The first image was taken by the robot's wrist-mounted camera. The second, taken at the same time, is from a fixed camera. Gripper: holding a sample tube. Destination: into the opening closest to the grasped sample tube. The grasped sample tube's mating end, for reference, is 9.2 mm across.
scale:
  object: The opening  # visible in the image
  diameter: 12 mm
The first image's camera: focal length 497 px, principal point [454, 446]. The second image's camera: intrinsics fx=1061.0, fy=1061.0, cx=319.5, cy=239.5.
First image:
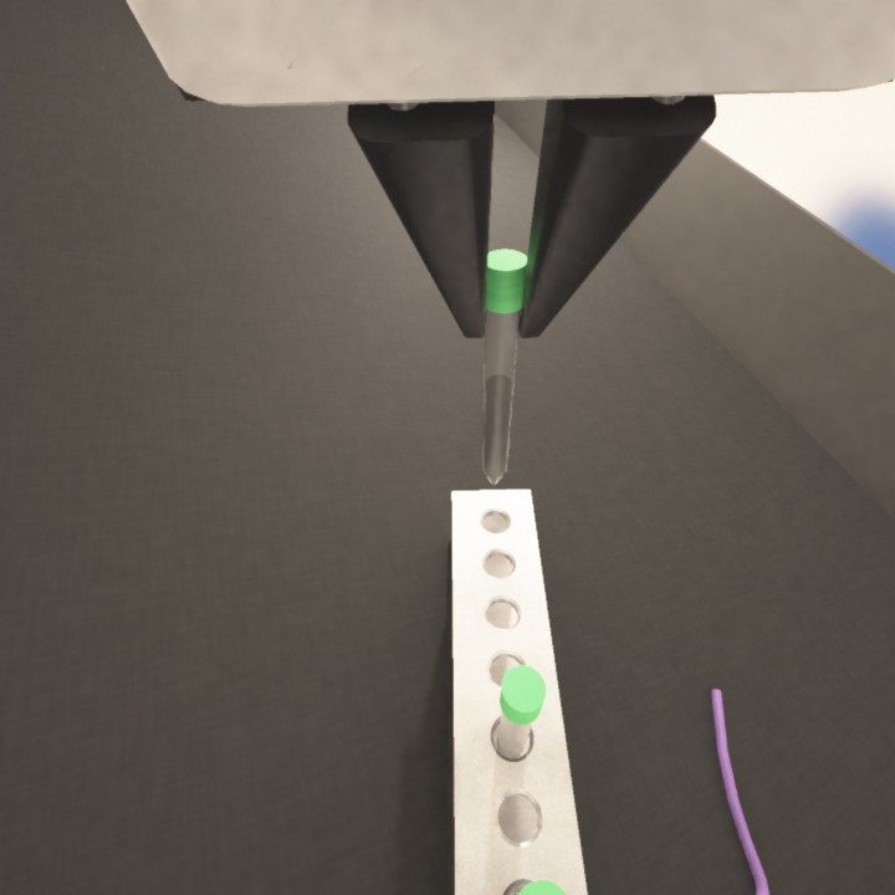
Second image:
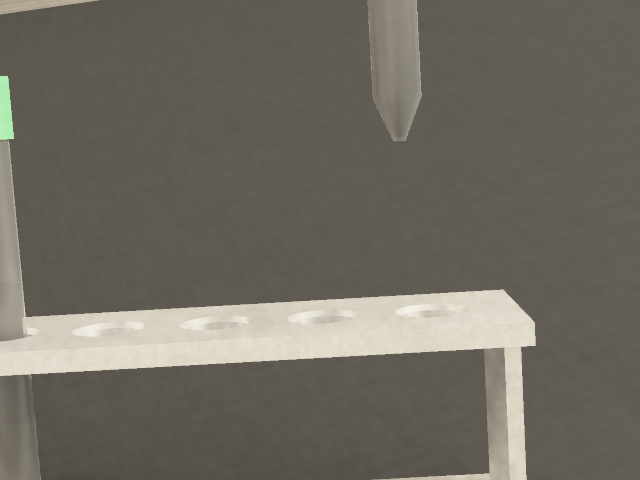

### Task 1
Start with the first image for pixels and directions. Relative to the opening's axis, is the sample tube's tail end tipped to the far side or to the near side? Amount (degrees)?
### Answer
0°

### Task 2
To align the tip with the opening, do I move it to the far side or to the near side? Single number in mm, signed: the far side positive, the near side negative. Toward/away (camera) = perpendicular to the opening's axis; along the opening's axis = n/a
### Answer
5

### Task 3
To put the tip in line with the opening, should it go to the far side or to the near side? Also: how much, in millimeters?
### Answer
5 mm to the far side
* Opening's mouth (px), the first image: [495, 520]
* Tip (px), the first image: [493, 481]
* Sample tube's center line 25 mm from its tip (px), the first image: [496, 436]
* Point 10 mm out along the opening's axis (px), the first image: [496, 507]
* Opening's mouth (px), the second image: [431, 310]
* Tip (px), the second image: [399, 141]
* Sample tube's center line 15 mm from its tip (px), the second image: [395, 61]
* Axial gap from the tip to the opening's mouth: 33 mm
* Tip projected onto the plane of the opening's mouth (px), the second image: [408, 309]
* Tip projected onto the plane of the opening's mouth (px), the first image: [491, 529]

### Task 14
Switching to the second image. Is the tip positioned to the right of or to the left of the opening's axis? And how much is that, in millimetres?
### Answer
5 mm left

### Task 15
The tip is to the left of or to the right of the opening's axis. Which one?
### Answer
Left
